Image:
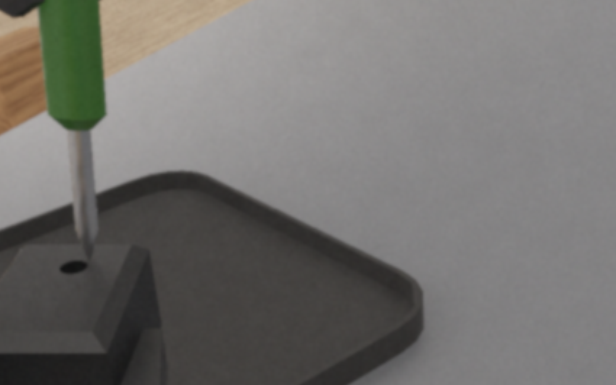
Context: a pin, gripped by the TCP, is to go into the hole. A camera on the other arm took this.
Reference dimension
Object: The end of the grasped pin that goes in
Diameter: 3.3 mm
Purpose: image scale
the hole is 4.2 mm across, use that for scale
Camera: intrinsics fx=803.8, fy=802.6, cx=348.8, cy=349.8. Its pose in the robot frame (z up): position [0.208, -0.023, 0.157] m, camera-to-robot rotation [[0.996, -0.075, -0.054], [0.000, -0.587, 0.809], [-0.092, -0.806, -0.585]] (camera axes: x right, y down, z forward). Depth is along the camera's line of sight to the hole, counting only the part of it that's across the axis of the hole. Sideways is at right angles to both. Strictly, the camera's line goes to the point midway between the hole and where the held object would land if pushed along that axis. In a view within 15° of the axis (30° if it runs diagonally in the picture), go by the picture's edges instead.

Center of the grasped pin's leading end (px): (89, 259)
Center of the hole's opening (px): (73, 267)
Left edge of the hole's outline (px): (59, 269)
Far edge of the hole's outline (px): (72, 260)
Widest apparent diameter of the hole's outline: 29 px
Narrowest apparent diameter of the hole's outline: 13 px
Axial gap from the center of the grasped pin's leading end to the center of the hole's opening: 0.2 mm
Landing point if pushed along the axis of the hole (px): (89, 260)

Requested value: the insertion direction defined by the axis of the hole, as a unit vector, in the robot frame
[-0.09, 0.00, -1.00]

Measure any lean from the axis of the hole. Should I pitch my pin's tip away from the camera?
Yes.

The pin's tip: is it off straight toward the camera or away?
Toward, by 6°.

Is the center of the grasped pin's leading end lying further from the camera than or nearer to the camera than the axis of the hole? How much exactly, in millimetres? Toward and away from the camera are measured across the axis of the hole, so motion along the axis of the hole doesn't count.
Further, 1.3 mm

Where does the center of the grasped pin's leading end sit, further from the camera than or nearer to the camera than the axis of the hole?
Further

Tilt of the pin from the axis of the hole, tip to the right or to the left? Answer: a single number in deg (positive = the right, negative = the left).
-7

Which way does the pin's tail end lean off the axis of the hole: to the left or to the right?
Right

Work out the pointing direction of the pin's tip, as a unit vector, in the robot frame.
[-0.16, -0.14, -0.98]

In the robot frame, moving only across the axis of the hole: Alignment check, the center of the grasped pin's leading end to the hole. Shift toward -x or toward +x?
-x
